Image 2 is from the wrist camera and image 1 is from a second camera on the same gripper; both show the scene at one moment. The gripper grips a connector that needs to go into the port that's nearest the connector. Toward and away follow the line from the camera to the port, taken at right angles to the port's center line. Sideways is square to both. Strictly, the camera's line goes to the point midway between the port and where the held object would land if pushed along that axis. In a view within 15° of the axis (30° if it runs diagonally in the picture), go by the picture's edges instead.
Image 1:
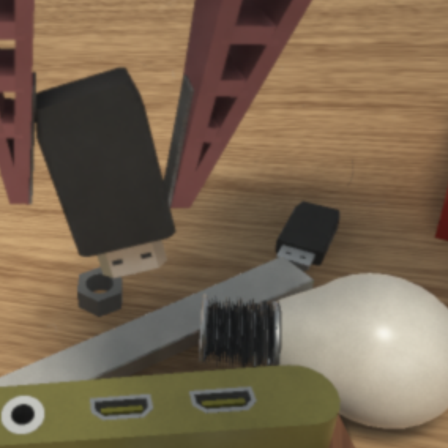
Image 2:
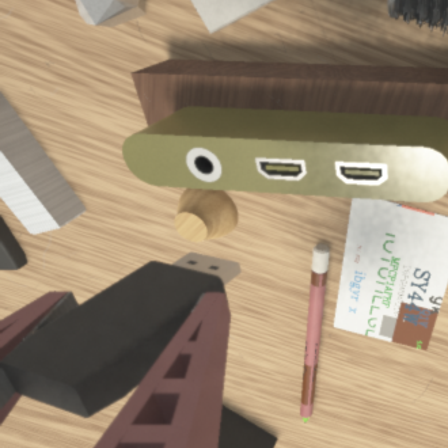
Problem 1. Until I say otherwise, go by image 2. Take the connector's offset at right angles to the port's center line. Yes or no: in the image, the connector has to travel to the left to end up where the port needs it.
Yes
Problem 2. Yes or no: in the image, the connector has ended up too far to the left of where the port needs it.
No
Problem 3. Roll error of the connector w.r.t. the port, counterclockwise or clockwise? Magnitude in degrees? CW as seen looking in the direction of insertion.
Clockwise, 1.3 deg
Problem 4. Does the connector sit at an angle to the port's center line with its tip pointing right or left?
Right
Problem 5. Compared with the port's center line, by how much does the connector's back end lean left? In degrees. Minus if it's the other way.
+9.6
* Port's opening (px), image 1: (121, 407)
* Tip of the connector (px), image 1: (134, 267)
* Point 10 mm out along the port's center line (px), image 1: (120, 383)
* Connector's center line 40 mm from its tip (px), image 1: (85, 107)
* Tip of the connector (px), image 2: (217, 264)
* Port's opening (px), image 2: (281, 169)
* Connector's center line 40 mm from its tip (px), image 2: (65, 374)
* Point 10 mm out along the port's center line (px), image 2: (269, 181)
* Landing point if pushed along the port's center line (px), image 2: (294, 177)
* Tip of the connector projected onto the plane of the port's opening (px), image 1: (138, 414)
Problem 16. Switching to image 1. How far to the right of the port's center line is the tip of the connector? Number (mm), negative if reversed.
+4.4
